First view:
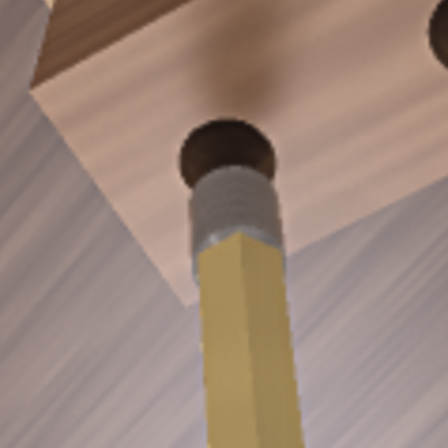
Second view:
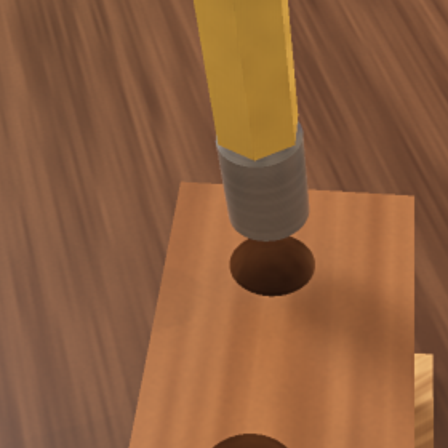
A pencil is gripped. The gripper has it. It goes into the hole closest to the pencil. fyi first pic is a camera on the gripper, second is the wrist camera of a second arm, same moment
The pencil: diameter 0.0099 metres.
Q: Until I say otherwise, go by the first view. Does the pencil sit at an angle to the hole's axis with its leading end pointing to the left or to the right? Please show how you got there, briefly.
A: Leading end at (233, 201)
30 mm back along its center line: (247, 362)
If it were straight, that would be at (223, 350)
The difference has a component of 24.7 px to the right
At about 10.36 px/mm, that's 24.7 / 10.36 = 2.4 mm
Its tail end leans asin(2.4 / 30) = 5° that way, so its leading end points to the left
Answer: left
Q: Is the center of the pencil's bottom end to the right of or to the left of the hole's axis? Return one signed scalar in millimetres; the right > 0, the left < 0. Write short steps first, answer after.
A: Leading end at (233, 201), hole at (227, 163)
Gap along the axis ≈ 9.7 mm
Pushed straight in, it lands at (236, 160)
Its miss has a component of 8.7 px to the right
Scale that way ≈ 8.84 px/mm
Offset = 8.7 / 8.84 = 1.0 mm
Answer: 1.0
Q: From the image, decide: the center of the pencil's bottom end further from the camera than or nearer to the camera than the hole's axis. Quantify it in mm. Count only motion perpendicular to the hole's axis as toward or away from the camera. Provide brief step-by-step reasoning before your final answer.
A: The first view: leading end at (233, 201), hole at (227, 163)
The second view: leading end at (269, 216), hole at (272, 264)
Let g be the gap along the axis, d the offset away from the first view's camera, and s the offset to the right in the first view
s ≈ 1.0 mm
In the first view it looks 4.1 mm out along the axis: 0.46 g + 0.89 d = 4.1
In the second view it looks 5.8 mm out along the axis: 0.68 g + 0.47 d - 0.56 s = 5.8
Solving: g = 9.6 mm, d = -0.4 mm
Answer: 0.4 mm nearer
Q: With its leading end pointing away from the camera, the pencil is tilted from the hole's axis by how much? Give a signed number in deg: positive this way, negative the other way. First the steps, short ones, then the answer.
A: If it were straight, the pencil would be seen about 29° from end-on
It's seen about 31° from end-on
Its tail end leans 31 - 29 = 2° further from the camera, so its leading end points nearer to the camera
Answer: -2
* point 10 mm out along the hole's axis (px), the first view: (224, 205)
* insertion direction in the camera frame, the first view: [-0.02, -0.59, 0.81]
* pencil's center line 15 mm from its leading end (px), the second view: (257, 124)
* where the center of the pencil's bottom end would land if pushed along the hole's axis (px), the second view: (270, 270)
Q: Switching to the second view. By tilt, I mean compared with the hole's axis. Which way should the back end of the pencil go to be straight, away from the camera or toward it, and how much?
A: Away from the camera, 2 degrees.
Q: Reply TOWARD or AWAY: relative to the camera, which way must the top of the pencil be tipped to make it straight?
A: AWAY
